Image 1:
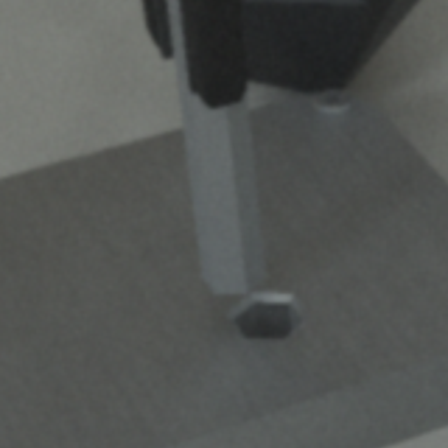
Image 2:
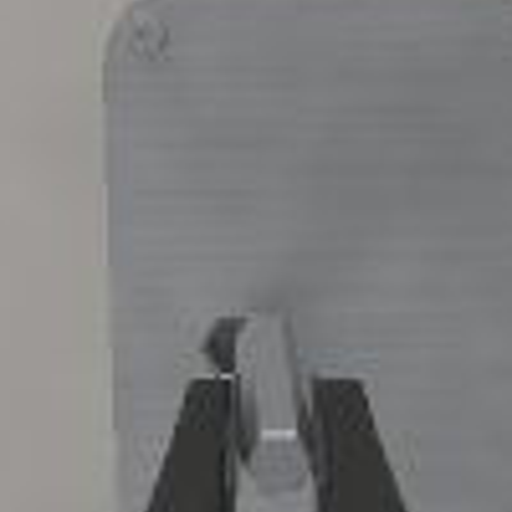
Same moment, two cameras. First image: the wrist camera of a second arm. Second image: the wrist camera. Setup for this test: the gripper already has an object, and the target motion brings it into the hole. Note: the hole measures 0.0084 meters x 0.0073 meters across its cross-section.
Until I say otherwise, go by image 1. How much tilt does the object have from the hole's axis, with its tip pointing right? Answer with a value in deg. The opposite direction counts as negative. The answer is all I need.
1
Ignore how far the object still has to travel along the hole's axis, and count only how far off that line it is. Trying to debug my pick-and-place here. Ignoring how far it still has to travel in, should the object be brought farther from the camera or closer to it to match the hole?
Closer
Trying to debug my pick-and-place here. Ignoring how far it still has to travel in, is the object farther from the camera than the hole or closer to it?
Farther
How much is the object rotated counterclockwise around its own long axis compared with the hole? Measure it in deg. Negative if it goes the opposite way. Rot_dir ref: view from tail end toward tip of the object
0
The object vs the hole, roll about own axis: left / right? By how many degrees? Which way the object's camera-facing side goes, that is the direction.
0 degrees
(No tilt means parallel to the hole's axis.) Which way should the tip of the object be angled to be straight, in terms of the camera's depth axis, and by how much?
Away from the camera, 4°
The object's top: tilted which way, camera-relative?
Away from the camera.
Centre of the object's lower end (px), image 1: (234,281)
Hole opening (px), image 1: (268,315)
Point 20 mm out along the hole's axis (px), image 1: (255,173)
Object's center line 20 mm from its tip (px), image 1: (217,131)
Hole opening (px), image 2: (237,349)
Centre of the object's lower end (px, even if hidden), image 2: (265,338)
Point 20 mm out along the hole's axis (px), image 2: (229,395)
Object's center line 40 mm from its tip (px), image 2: (276,445)
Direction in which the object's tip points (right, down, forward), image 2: [-0.02, -0.26, 0.97]
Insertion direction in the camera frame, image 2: [0.04, -0.25, 0.97]
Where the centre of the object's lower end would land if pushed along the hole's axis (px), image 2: (266,331)
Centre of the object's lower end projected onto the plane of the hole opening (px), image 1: (237,304)
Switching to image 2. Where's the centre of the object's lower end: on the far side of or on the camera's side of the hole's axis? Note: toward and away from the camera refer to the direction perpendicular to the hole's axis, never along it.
Camera's side
